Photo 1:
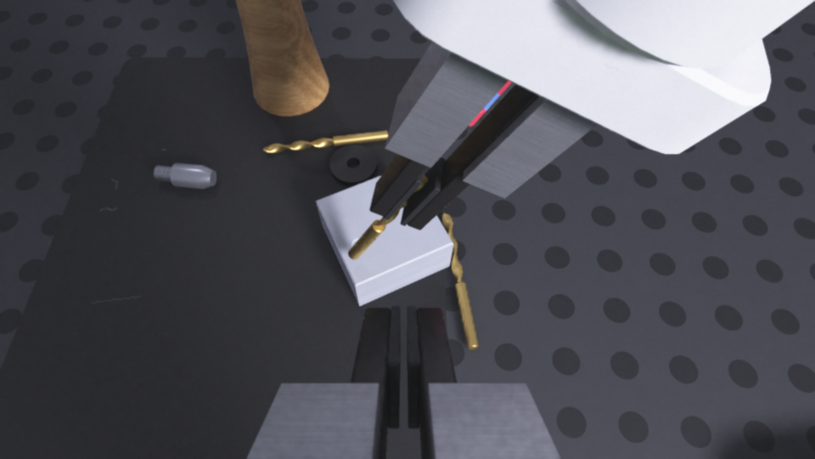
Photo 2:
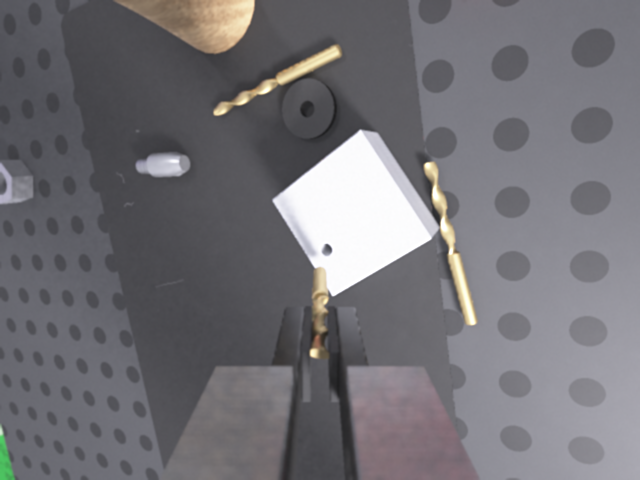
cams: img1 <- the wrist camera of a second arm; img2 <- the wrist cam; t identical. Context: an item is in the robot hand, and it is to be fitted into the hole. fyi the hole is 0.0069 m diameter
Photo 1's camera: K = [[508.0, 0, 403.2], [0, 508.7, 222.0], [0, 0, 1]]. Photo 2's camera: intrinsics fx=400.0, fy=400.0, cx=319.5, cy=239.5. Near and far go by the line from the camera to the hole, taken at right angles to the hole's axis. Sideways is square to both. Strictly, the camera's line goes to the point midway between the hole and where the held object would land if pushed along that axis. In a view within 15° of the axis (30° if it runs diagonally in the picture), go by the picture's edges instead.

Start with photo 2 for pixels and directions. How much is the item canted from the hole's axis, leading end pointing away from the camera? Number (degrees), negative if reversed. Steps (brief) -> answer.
Leading end at (320, 272)
50 mm back along its center line: (320, 308)
If it were straight, that would be at (268, 306)
The difference has a component of 36.9 px toward the camera
At about 2.18 px/mm, that's 36.9 / 2.18 = 16.9 mm
Its back end leans asin(16.9 / 50) = 20° that way, so its leading end points away from the camera
So: 20
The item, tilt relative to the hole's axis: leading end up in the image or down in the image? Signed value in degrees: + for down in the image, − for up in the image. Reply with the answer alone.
-13
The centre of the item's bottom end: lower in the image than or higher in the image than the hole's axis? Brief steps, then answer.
Leading end at (320, 272), hole at (325, 249)
Gap along the axis ≈ 7.3 mm
Pushed straight in, it lands at (325, 268)
Its miss has a component of 16.1 px down in the image
Scale that way ≈ 1.95 px/mm
Offset = 16.1 / 1.95 = 8.3 mm
So: lower
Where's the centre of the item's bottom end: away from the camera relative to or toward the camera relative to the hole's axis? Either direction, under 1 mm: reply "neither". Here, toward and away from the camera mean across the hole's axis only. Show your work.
Photo 2: leading end at (320, 272), hole at (325, 249)
Photo 1: leading end at (353, 254), hole at (358, 244)
Let g be the gap along the axis, d the offset away from photo 2's camera, and s the offset downward in photo 2
s ≈ 8.2 mm
In photo 2 it looks 7.9 mm out along the axis: 0.44 g + 0.9 d - 0.04 s = 7.9
In photo 1 it looks -4.8 mm out along the axis: 0.47 g - 0.2 d - 0.86 s = -4.8
Solving: g = 7.2 mm, d = 5.6 mm
So: away
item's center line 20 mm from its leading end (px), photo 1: (366, 240)
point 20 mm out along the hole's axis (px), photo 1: (355, 226)
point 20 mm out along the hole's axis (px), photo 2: (309, 258)
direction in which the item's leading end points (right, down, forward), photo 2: [0.00, -0.20, 0.98]
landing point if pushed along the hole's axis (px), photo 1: (354, 260)
